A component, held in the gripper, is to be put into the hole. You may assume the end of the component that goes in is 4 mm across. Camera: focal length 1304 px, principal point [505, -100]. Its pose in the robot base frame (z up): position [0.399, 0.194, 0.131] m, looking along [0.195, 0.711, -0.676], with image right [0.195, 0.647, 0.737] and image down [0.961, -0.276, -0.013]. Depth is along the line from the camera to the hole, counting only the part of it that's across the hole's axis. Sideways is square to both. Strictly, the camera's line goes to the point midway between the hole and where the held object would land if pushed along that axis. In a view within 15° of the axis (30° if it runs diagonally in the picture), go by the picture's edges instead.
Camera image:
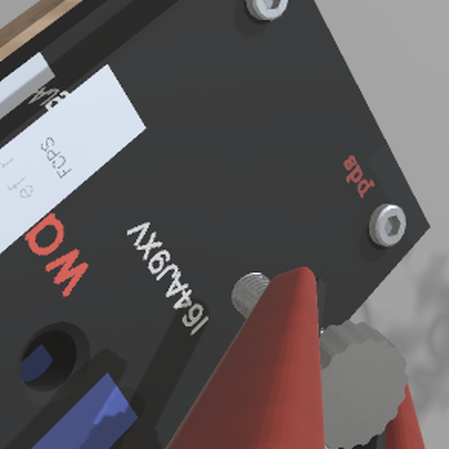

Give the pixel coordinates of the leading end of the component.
[250, 291]
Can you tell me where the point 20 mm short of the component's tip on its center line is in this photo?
[351, 388]
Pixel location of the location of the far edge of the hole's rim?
[78, 370]
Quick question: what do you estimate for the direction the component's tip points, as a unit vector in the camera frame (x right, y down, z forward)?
[-0.58, -0.16, 0.80]
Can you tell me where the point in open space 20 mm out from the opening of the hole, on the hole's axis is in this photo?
[181, 420]
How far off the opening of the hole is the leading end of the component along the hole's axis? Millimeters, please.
6.7 mm
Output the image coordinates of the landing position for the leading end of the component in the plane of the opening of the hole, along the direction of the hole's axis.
[209, 278]
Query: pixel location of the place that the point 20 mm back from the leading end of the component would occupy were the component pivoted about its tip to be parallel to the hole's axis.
[392, 336]
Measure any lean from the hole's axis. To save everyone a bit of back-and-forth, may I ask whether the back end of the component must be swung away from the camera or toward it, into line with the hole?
Away
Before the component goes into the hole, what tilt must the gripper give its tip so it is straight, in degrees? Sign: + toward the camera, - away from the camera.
+5°
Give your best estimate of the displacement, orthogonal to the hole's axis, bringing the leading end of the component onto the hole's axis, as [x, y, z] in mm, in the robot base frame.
[-0.7, -16.9, 0.0]
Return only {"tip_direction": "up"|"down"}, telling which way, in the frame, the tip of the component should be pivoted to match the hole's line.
{"tip_direction": "down"}
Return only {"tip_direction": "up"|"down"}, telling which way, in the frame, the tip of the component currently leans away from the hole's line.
{"tip_direction": "up"}
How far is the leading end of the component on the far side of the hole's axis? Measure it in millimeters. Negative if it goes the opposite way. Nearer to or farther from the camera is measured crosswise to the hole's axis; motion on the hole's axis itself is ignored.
+12.3
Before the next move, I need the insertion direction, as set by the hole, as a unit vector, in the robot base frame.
[0.00, 0.00, -1.00]
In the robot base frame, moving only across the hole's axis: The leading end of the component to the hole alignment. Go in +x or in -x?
-x
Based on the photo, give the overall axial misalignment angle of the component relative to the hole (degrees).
15 degrees
